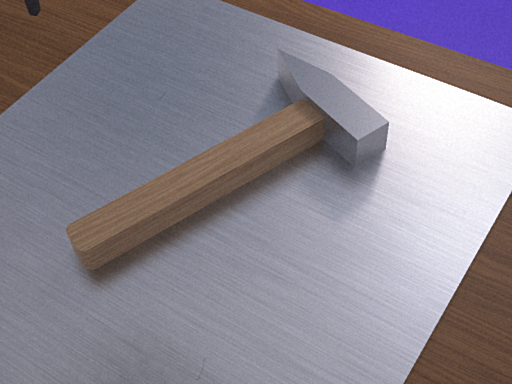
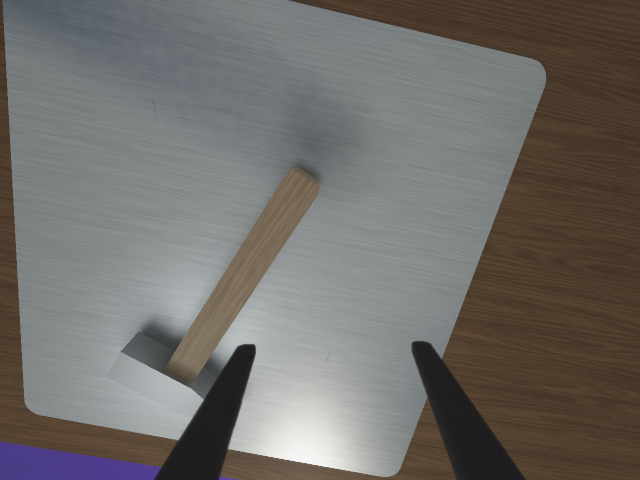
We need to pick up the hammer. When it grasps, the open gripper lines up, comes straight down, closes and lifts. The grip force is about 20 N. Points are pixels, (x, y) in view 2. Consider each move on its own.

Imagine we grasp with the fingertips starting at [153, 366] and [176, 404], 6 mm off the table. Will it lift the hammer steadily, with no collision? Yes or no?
No

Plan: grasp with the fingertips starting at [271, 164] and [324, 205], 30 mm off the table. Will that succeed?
No

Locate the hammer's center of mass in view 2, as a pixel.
[177, 369]
